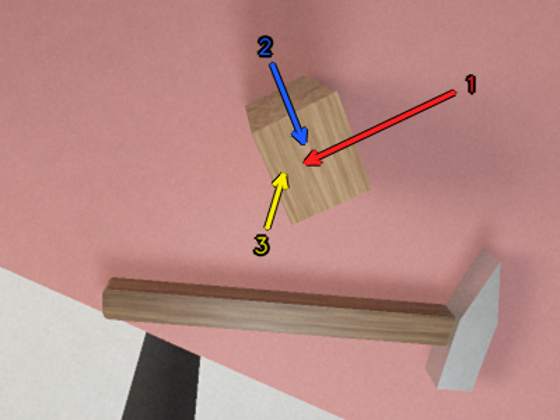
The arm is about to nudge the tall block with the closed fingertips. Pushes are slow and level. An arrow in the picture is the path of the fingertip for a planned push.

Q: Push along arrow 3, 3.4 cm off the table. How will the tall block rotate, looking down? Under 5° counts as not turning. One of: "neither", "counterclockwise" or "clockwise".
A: neither
